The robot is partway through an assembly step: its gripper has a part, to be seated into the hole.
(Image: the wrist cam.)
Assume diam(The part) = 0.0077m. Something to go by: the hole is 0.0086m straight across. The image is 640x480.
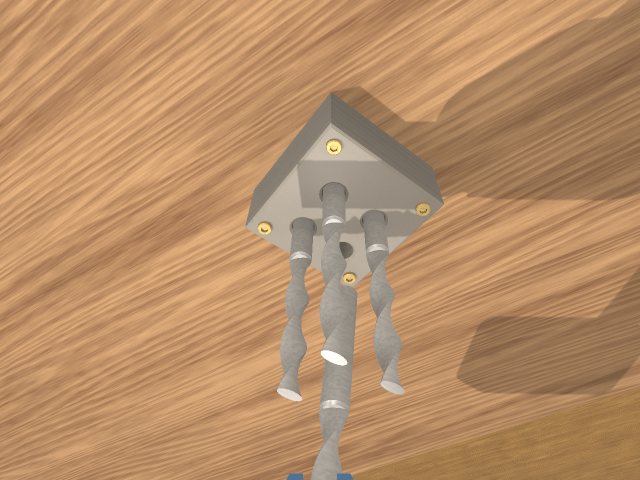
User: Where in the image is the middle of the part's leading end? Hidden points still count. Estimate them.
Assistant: (345, 292)

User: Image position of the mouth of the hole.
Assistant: (342, 252)

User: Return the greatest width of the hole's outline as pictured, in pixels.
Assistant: 22 px

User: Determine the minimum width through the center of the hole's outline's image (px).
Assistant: 17 px

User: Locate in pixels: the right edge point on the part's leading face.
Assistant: (355, 292)

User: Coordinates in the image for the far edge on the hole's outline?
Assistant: (342, 260)

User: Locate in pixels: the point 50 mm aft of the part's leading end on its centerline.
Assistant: (331, 436)

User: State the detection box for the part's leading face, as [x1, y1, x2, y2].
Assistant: [335, 285, 355, 299]

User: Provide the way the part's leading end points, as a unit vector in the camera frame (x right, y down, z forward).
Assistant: [0.11, -0.61, 0.79]

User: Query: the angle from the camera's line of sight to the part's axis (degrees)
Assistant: 44°

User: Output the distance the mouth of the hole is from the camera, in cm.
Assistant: 19.1 cm

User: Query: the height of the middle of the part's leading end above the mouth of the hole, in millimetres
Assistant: 33.1 mm

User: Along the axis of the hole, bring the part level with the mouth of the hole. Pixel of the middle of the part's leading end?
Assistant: (343, 230)

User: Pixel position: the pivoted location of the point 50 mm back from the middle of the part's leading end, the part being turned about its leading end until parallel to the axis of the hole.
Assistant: (349, 437)

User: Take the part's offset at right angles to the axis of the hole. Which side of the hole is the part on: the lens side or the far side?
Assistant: the lens side

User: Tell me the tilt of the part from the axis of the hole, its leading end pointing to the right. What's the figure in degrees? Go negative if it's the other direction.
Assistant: 5

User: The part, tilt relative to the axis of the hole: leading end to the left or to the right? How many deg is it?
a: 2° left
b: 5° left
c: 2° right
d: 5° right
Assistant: d
